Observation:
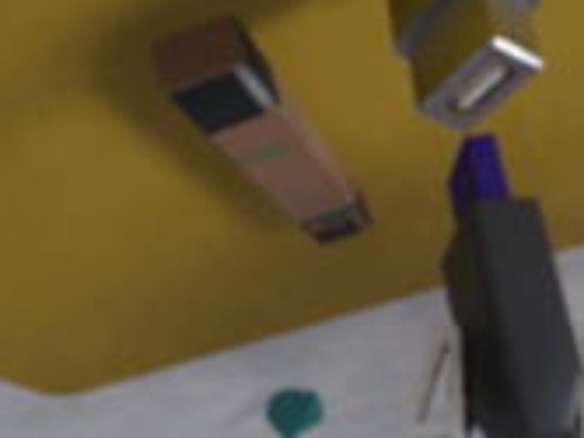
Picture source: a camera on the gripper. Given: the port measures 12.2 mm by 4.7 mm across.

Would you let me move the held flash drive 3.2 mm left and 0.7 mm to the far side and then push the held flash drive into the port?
No. That move goes the wrong way. Tilt the held flash drive's back end 2° left, pivoting on its leading end. Twist it 27° clockwise, as seen from its back end. Shift the held flash drive 3.2 mm right and 0.7 mm to the far side. Then push it straight in.
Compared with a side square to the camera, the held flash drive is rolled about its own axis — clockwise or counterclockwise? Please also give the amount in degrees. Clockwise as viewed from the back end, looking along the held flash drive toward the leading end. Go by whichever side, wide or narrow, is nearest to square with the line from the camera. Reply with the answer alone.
clockwise, 22°
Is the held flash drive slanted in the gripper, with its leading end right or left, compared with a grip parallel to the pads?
left
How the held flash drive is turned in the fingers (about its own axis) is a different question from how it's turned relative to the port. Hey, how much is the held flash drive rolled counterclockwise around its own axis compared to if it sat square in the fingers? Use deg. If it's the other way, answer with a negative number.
-13
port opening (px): (478, 91)
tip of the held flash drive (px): (469, 158)
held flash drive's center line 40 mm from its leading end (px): (531, 426)
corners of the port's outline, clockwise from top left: (441, 109), (494, 60), (518, 72), (464, 119)
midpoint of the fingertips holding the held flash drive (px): (512, 331)
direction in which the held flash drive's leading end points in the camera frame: [-0.19, -0.92, 0.35]
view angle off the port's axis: 51°
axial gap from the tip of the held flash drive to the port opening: 11.9 mm
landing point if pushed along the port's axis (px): (457, 93)
